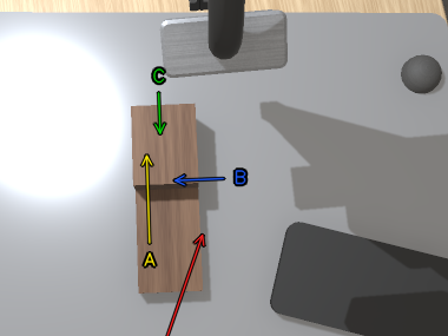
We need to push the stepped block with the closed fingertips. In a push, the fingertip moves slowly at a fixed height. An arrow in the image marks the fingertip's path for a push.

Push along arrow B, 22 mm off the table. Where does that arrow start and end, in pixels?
From (223, 178) to (175, 180)

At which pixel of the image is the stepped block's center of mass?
(166, 181)

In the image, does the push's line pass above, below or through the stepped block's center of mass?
Through it

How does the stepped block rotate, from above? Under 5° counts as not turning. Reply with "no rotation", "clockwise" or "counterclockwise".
no rotation
